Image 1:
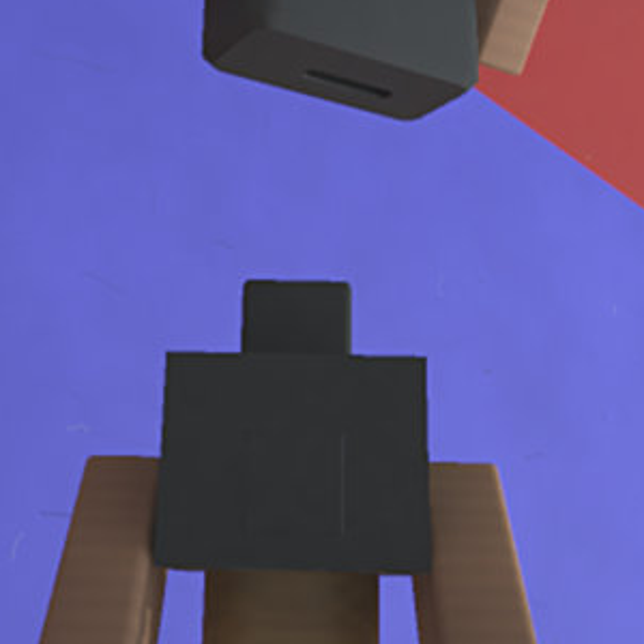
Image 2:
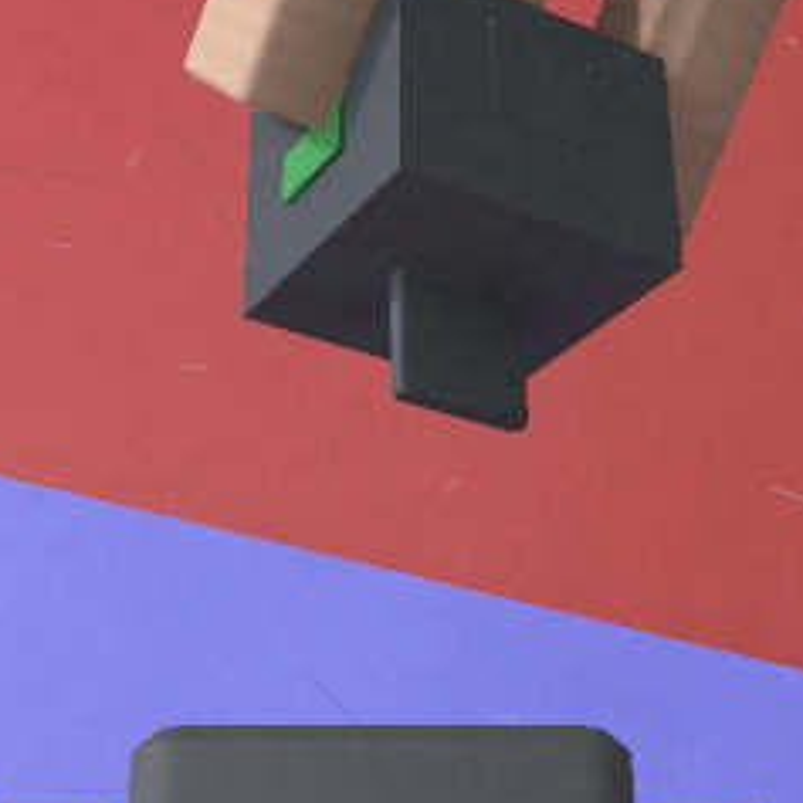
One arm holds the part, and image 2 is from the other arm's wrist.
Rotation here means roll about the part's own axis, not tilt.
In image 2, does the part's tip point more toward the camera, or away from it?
toward
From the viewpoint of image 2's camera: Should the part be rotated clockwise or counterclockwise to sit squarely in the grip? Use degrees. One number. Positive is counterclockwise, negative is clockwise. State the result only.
0.0
